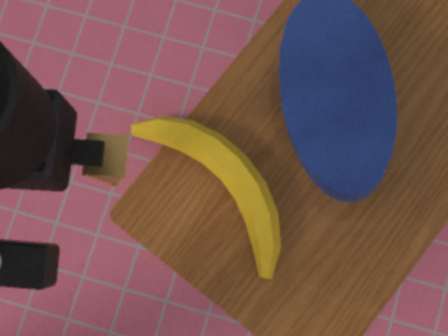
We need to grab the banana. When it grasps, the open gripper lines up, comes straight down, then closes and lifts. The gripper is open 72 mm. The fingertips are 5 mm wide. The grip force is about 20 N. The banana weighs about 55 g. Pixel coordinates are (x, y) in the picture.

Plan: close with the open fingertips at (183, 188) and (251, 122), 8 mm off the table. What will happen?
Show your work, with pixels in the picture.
Way in: clear.
The fingers overlap it by 15 mm from their tips.
Width at the pads: 26 mm
Once gripped, the pads press on it head-on.
Weight: about 55 g
Center of mass: (224, 175), 17 mm horizontally from the middle of where it's gripped
The pads can hold that.
Answer: It's held firmly, and lifts cleanly.
